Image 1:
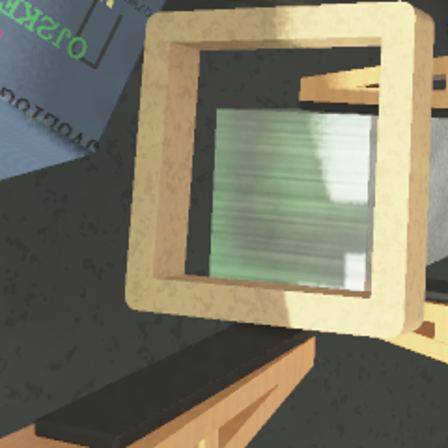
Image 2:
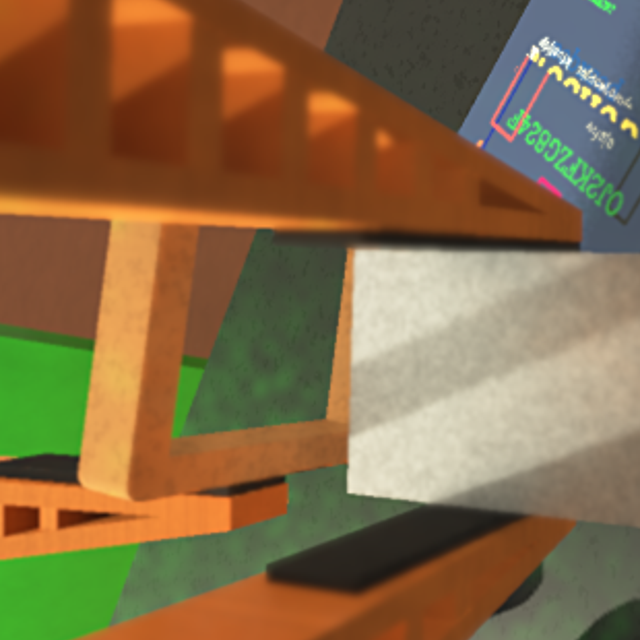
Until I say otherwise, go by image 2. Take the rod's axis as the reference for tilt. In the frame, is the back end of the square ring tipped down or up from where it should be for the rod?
up

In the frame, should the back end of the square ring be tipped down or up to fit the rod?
down

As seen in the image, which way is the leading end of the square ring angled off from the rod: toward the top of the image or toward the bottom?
bottom

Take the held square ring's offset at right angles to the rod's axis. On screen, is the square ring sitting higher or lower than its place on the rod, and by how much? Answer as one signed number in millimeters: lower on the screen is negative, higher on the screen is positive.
+5 mm

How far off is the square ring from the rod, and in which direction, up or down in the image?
5 mm up

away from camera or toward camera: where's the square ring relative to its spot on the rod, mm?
toward camera, 6 mm
